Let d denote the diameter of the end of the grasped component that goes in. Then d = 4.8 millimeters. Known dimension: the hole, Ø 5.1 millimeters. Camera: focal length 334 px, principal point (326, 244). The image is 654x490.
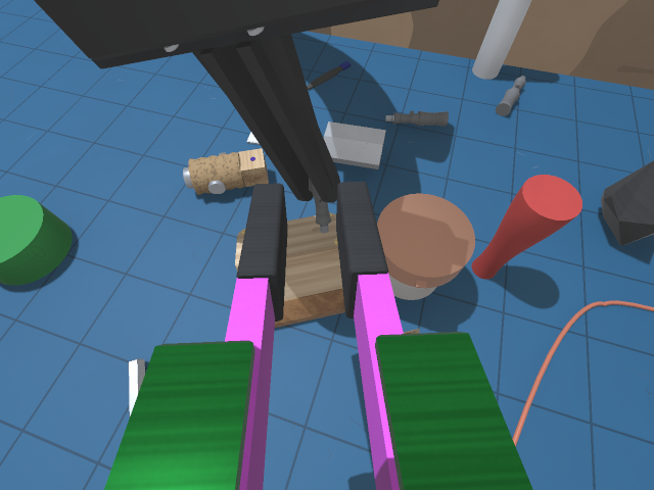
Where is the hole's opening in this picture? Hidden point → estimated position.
(316, 229)
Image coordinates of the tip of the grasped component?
(324, 231)
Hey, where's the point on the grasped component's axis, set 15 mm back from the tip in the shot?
(321, 207)
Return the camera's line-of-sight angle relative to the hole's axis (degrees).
60°
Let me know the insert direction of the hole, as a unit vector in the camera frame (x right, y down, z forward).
[0.12, 0.83, 0.54]
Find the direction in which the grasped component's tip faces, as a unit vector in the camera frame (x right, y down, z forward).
[0.10, 0.85, 0.52]
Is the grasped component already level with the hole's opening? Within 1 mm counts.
yes
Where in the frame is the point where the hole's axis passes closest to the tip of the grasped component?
(316, 229)
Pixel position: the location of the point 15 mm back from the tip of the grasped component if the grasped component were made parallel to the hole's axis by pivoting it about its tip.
(321, 207)
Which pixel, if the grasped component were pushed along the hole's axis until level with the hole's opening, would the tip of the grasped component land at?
(324, 231)
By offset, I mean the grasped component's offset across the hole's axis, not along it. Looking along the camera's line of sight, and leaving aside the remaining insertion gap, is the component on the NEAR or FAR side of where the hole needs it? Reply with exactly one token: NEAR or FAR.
NEAR
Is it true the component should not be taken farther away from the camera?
No
